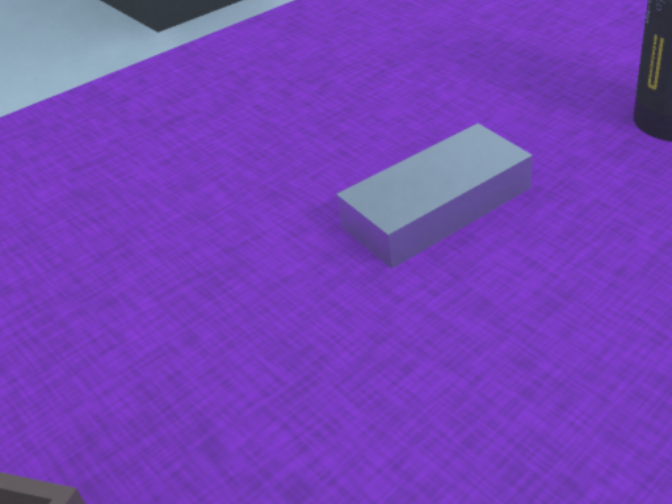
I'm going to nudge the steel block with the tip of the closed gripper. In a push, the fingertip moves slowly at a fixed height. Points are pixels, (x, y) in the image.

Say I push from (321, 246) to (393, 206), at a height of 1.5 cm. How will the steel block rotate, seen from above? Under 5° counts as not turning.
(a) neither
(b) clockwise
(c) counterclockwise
a
